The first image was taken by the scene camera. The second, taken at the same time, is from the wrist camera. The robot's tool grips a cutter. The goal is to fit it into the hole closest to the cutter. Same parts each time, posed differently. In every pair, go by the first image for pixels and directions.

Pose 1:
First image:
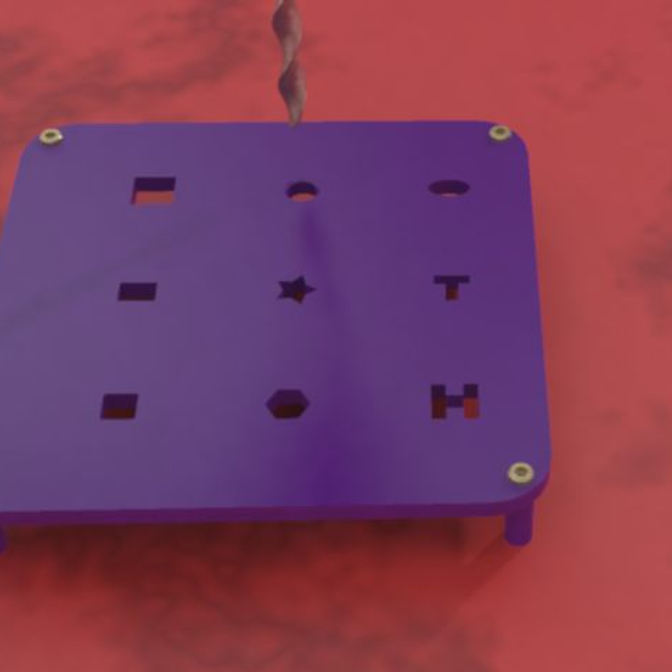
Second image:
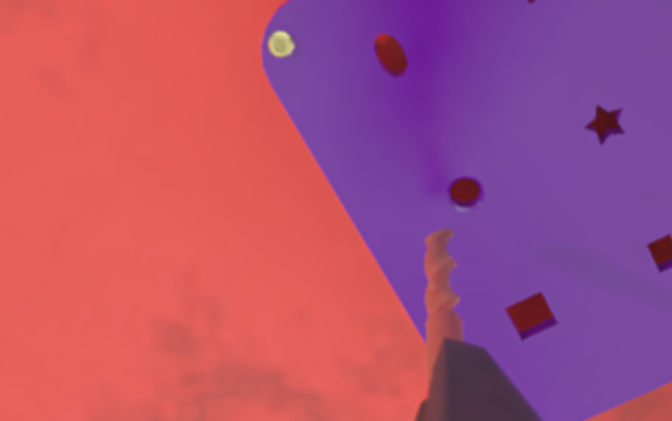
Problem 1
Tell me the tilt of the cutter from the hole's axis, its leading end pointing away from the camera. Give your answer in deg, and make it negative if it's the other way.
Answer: 0.0
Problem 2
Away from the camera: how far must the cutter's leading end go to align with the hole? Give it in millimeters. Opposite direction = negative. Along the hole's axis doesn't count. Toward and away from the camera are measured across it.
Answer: -6.2
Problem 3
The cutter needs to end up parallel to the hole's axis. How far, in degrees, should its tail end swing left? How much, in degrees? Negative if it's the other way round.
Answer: 0.0
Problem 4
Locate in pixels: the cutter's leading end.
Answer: [295, 119]
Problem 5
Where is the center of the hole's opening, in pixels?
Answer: [301, 189]

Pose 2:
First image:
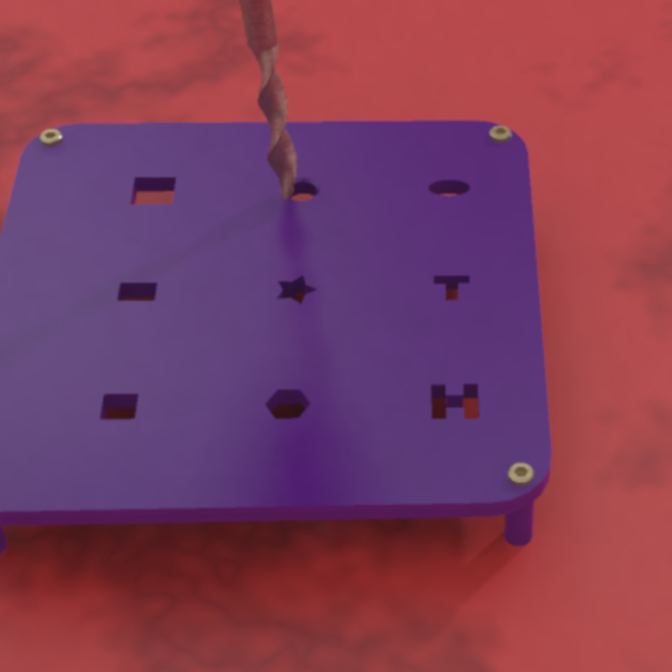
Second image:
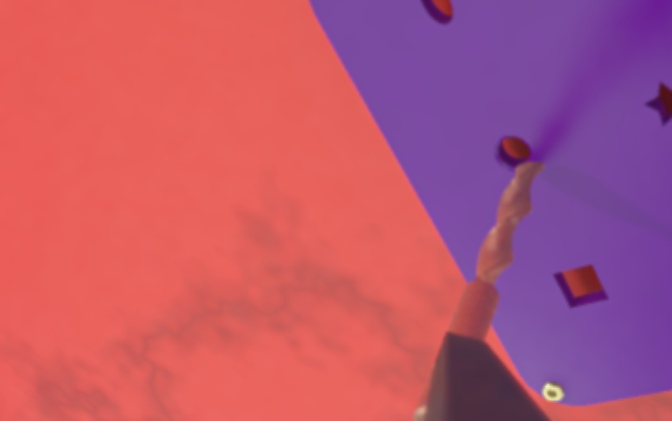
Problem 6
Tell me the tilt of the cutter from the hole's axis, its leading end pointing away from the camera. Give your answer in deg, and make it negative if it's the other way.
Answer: 1.9
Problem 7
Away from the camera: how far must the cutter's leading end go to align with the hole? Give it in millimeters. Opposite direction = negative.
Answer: 2.4
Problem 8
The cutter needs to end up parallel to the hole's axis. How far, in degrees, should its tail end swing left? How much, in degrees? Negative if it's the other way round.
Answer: -2.9
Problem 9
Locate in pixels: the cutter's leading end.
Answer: [287, 189]
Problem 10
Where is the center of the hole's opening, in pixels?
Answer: [301, 189]
